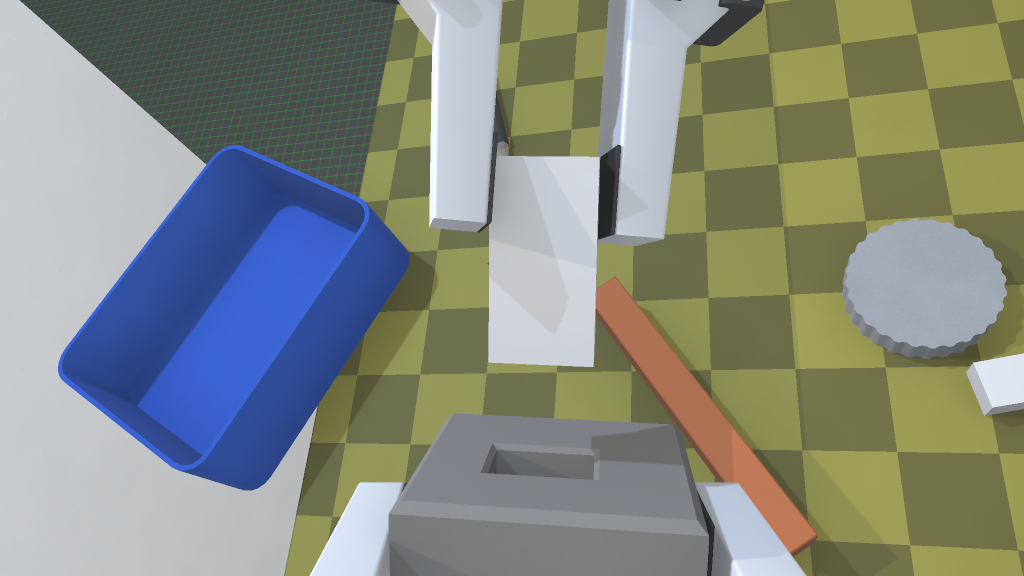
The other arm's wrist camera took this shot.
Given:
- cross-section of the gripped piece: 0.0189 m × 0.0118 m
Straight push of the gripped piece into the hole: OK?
Yes. It's lined up and straight, so push it straight in.

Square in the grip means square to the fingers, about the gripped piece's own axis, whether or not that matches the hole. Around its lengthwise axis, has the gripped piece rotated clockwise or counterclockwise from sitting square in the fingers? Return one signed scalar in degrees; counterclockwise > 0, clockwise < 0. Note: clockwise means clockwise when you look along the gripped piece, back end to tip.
-15

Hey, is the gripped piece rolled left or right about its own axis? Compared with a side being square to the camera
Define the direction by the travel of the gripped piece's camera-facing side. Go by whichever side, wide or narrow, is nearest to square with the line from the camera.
Left

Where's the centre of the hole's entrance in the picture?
[542, 460]

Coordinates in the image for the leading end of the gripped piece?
[543, 356]

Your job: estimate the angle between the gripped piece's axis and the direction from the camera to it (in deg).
75°

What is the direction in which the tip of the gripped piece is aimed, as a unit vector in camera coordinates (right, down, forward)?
[-0.01, 0.98, 0.17]

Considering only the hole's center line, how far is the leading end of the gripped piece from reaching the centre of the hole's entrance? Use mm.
21 mm

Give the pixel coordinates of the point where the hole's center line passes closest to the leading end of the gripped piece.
[544, 356]

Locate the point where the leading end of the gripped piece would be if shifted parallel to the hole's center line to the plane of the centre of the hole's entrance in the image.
[541, 459]

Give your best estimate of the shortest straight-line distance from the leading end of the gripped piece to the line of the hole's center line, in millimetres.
0 mm
